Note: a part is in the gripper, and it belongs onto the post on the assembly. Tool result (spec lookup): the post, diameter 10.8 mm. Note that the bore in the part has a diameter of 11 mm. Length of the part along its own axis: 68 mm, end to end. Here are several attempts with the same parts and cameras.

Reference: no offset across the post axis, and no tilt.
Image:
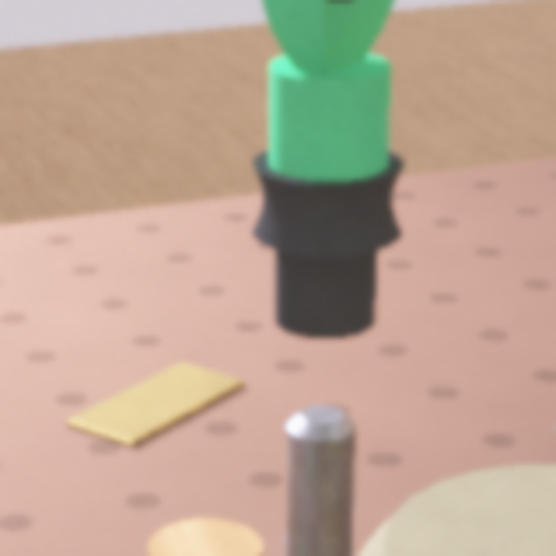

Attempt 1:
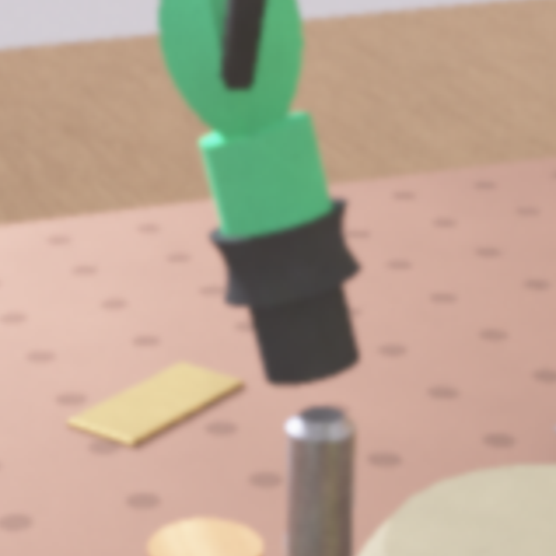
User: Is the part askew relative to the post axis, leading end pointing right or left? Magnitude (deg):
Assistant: 14 degrees right
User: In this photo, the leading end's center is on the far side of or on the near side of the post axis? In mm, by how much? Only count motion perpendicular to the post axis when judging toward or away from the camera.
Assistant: 7 mm to the far side
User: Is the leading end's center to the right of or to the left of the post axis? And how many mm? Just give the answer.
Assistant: 2 mm left
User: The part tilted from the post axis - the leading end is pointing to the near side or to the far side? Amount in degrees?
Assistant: 7 degrees to the near side
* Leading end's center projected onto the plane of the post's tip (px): (312, 396)
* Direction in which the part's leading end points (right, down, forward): [0.25, 0.92, 0.31]
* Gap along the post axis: 5 mm

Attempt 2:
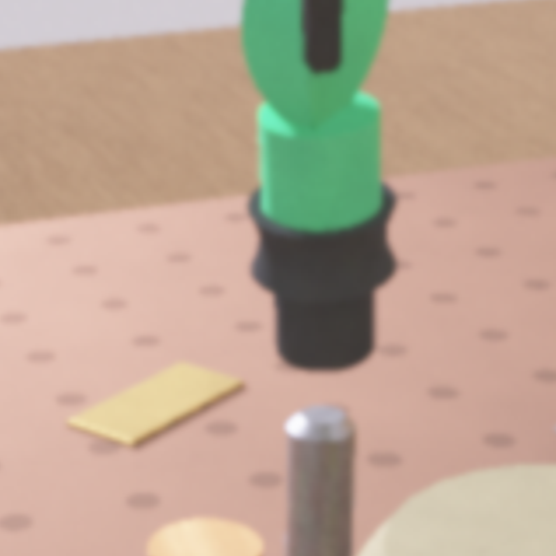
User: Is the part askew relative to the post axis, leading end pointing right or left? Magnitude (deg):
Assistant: 3 degrees right
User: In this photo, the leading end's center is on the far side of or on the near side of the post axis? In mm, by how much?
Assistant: 3 mm to the far side
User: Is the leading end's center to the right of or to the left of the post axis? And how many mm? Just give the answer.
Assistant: 0 mm
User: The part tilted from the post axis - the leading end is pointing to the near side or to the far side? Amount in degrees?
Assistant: 9 degrees to the far side
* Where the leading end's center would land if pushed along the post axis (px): (324, 407)
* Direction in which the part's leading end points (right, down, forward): [0.08, 0.81, 0.58]
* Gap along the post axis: 10 mm

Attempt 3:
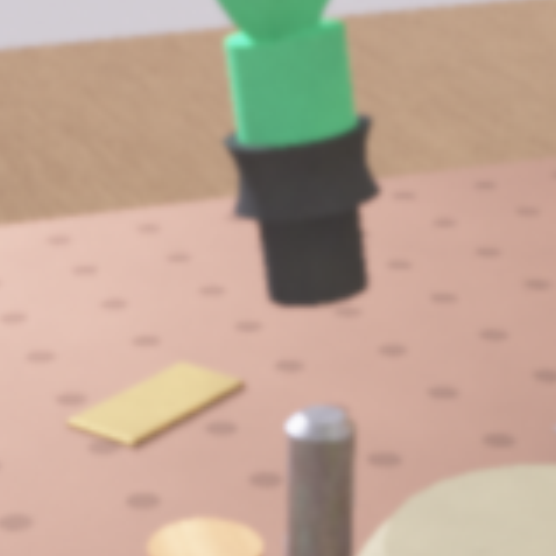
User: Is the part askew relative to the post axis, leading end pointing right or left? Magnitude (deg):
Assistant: 8 degrees right
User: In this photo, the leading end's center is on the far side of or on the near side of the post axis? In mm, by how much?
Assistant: 1 mm to the far side
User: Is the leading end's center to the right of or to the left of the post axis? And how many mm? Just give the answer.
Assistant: 1 mm left
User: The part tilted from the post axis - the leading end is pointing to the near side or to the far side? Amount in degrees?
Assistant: 4 degrees to the near side
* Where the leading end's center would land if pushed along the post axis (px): (315, 411)
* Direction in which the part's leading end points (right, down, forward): [0.16, 0.91, 0.37]
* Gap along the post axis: 20 mm

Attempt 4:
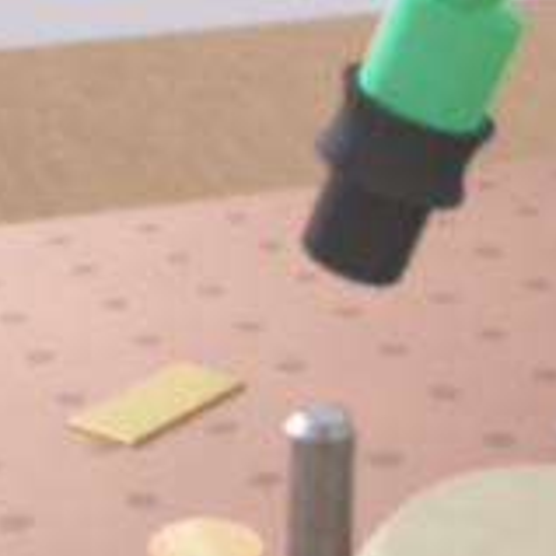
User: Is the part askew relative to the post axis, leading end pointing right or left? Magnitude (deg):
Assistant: 20 degrees left
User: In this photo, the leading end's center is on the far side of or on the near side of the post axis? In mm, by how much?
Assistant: 14 mm to the near side
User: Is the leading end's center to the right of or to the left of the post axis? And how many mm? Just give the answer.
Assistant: 3 mm right
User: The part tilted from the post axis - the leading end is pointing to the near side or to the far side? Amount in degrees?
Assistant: 4 degrees to the far side
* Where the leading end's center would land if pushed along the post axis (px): (344, 454)
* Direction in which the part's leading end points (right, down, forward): [-0.32, 0.79, 0.52]
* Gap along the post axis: 30 mm

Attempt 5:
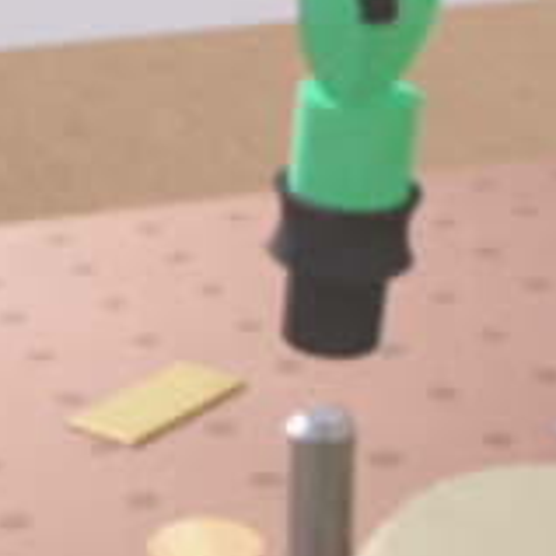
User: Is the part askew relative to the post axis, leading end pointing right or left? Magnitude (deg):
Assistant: 5 degrees left
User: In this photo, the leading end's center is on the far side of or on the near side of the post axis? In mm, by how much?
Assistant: 2 mm to the far side
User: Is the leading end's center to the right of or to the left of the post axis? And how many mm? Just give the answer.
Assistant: 1 mm right
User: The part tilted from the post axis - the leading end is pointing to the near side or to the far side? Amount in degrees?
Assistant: 4 degrees to the far side
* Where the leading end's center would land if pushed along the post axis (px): (328, 409)
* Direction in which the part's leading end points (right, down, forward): [-0.05, 0.85, 0.52]
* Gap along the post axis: 12 mm

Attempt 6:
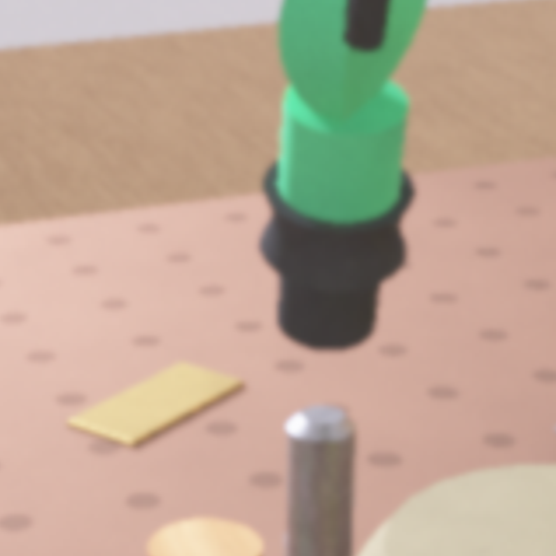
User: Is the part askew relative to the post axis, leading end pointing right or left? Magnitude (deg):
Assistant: 3 degrees left
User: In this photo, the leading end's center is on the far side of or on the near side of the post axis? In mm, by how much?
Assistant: 4 mm to the far side
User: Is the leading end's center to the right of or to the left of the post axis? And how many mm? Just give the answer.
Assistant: 0 mm
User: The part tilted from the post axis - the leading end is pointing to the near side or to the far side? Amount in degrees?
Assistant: 17 degrees to the far side
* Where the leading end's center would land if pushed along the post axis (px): (324, 404)
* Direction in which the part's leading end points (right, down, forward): [0.00, 0.72, 0.69]
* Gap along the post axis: 14 mm

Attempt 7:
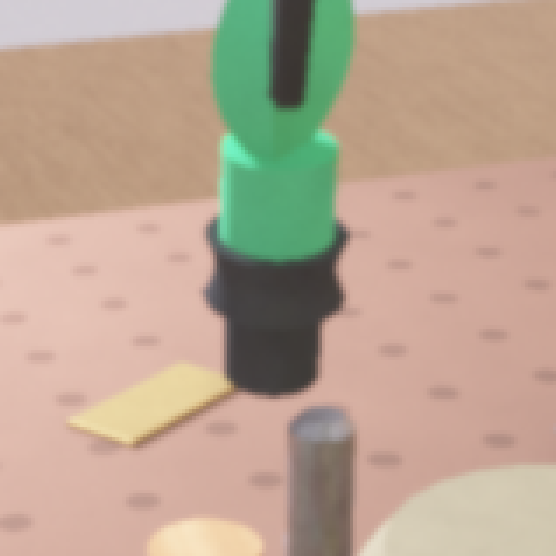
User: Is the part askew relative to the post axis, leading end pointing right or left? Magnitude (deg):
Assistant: 2 degrees left
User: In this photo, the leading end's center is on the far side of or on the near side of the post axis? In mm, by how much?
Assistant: 9 mm to the far side
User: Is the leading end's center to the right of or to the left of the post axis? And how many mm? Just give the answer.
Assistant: 8 mm left
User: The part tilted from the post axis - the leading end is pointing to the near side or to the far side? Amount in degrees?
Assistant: 7 degrees to the far side
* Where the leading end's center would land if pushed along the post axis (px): (271, 389)
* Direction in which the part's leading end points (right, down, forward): [0.01, 0.82, 0.57]
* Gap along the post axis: 3 mm
